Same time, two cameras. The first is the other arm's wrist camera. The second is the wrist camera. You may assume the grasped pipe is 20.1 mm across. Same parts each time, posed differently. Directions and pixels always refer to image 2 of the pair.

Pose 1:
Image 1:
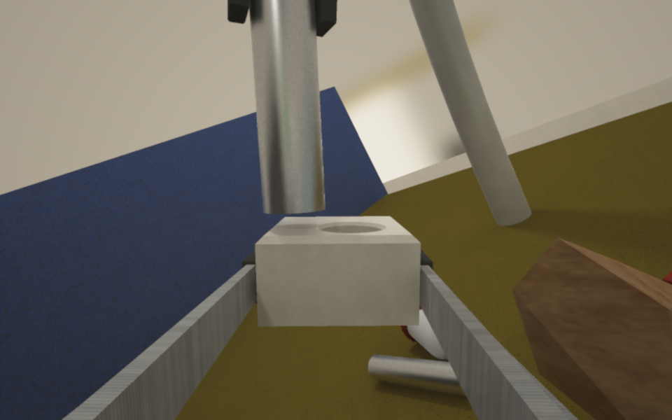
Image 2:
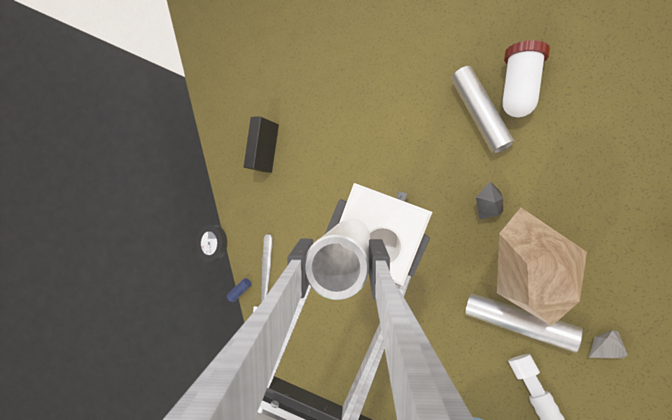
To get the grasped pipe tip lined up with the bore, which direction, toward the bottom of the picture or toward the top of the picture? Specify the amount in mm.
6.4 mm down

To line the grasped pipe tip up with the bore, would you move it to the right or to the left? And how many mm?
17.2 mm right

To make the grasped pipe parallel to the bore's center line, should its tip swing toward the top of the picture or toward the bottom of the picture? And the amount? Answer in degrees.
1.6° up

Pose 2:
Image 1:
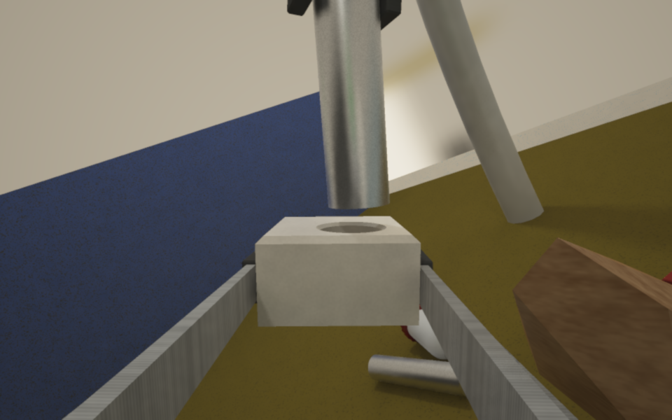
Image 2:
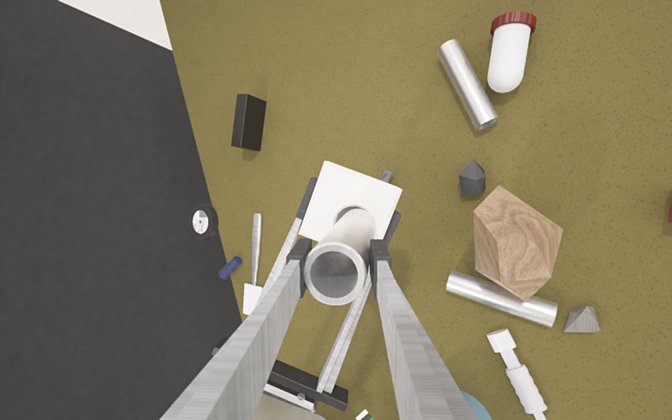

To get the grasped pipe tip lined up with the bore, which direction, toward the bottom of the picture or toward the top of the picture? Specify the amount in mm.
0.2 mm up

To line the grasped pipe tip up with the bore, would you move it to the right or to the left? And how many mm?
2.7 mm left

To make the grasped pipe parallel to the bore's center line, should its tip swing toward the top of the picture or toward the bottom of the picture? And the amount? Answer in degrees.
0.1° down

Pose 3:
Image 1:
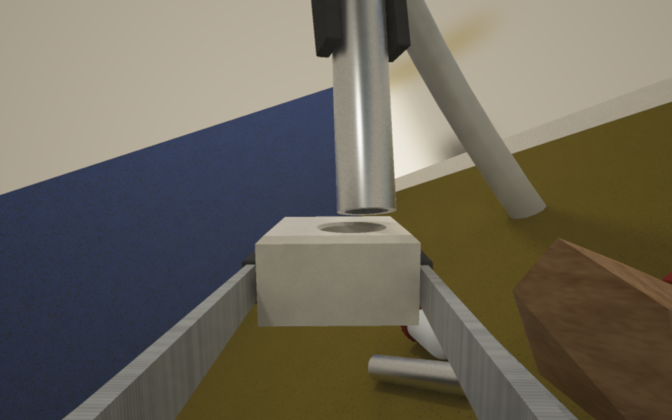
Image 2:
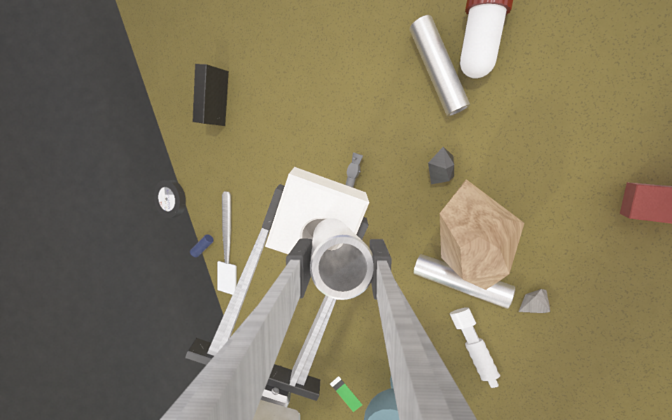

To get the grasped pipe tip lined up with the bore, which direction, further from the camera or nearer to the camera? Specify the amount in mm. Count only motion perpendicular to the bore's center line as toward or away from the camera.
2.7 mm further

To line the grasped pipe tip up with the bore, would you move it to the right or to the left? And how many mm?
6.3 mm left

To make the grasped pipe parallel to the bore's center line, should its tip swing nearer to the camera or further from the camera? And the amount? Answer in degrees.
14.1° nearer

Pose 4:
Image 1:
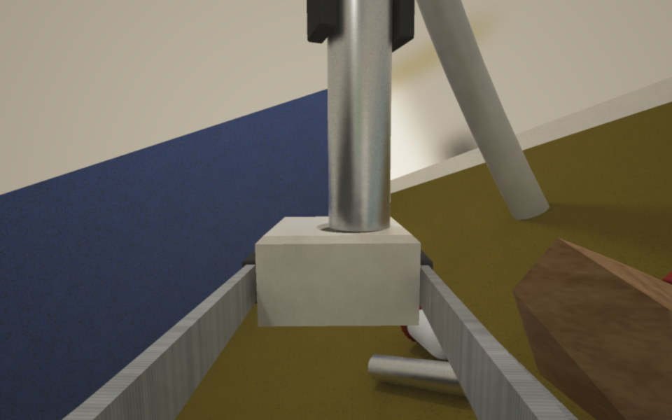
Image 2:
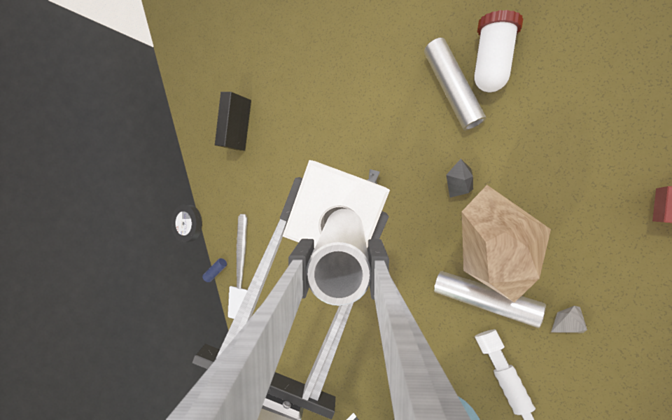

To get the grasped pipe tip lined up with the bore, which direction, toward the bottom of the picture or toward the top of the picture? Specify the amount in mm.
0.5 mm up

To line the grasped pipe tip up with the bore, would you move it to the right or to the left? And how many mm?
2.8 mm left

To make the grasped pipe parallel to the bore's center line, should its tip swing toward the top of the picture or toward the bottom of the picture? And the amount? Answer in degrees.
0.0°

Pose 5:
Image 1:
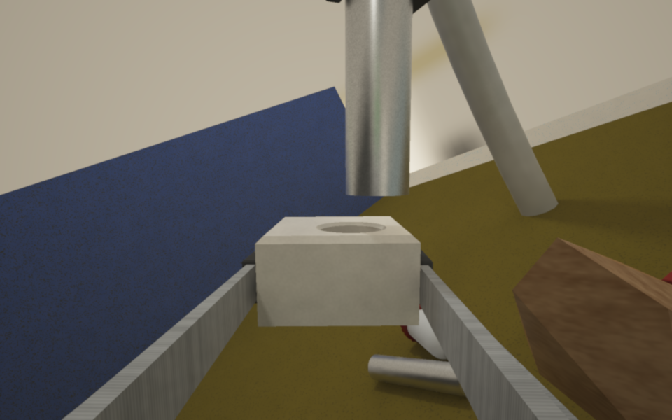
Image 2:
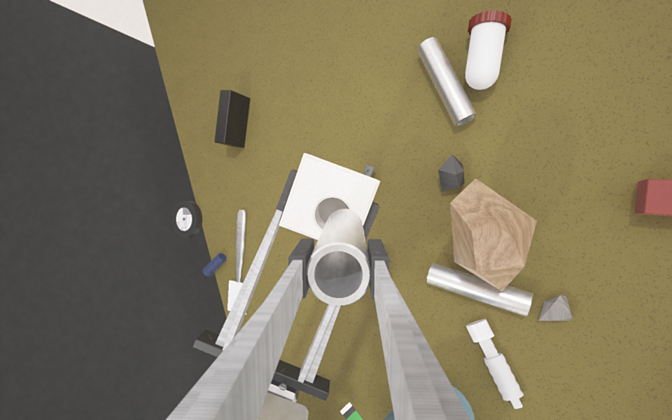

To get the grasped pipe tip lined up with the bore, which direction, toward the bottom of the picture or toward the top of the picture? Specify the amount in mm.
4.8 mm up

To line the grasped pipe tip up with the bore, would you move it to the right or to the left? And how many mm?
7.1 mm left

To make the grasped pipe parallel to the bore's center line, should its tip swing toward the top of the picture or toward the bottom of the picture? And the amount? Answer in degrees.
0.0°
